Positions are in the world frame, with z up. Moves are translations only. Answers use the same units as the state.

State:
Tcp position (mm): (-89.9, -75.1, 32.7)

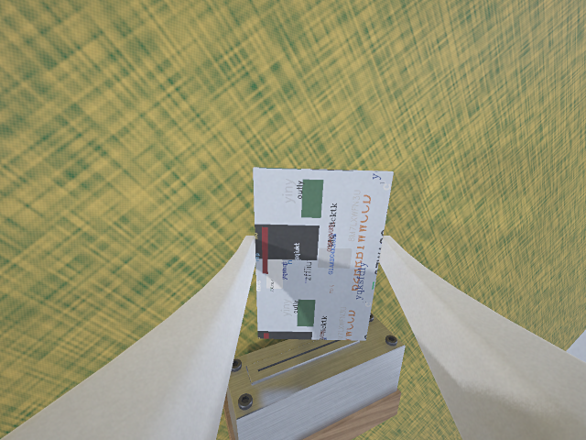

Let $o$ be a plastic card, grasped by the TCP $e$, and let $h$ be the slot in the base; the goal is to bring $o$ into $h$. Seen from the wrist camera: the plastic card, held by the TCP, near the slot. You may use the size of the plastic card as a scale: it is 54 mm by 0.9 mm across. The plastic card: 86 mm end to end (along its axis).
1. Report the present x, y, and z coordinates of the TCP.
(-89.9, -75.1, 32.7)
